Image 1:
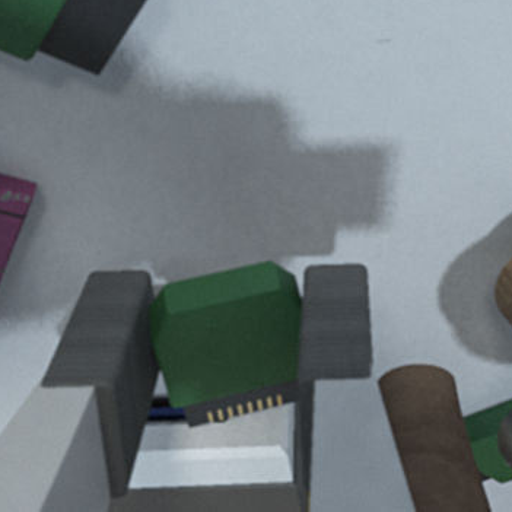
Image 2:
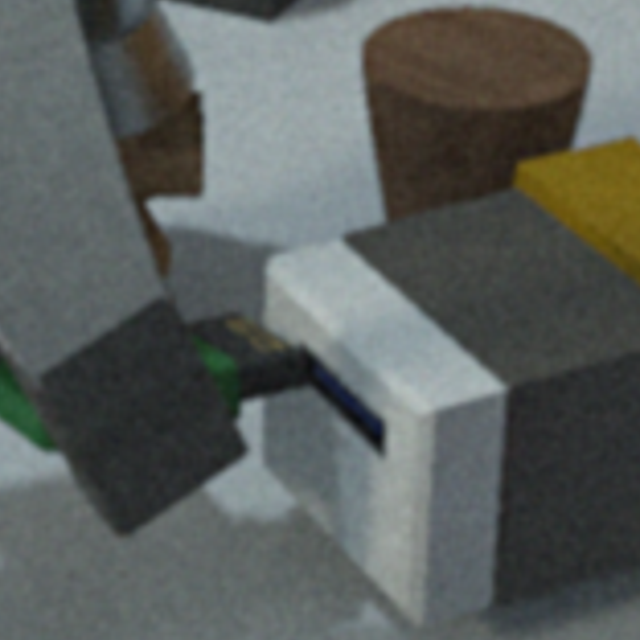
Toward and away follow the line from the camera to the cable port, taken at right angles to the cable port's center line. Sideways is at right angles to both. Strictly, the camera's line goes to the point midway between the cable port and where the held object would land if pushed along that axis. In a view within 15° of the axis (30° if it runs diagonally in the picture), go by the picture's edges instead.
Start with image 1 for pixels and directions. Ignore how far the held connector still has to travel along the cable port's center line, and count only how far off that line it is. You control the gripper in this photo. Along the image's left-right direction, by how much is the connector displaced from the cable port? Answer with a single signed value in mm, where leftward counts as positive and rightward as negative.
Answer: -13.0 mm
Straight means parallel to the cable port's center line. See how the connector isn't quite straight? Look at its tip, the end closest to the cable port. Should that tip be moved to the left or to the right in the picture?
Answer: Right
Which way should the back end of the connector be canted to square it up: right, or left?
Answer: It should be canted left.
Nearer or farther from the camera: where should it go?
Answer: farther
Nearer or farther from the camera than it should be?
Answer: nearer
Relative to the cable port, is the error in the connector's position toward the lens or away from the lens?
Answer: Toward the lens
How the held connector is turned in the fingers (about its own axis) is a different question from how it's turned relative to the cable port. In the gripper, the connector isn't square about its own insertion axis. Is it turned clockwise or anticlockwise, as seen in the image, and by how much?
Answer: anticlockwise, 14°
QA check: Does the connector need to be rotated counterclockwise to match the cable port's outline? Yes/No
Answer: No
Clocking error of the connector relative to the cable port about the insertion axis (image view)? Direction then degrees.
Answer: CCW 14 deg
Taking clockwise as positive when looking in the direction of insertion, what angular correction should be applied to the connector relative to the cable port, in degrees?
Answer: 14°
